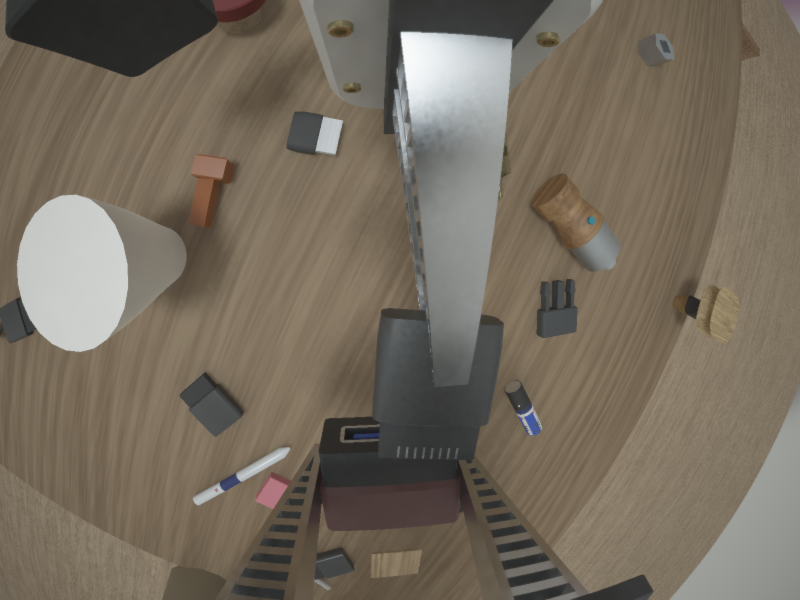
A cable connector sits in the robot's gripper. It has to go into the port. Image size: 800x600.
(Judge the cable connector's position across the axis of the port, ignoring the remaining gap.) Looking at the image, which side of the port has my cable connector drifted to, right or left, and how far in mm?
Right, 10.8 mm
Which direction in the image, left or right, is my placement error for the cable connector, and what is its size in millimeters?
Right, 10.8 mm
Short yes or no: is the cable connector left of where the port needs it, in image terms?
No
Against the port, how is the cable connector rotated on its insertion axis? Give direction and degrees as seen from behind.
Clockwise 2°
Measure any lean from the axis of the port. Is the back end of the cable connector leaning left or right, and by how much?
Right, 7°
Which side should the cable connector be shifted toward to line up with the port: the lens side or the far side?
the far side
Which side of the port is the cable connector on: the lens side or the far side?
the lens side
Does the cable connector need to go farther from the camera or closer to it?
Farther from the camera, by 14.3 mm.
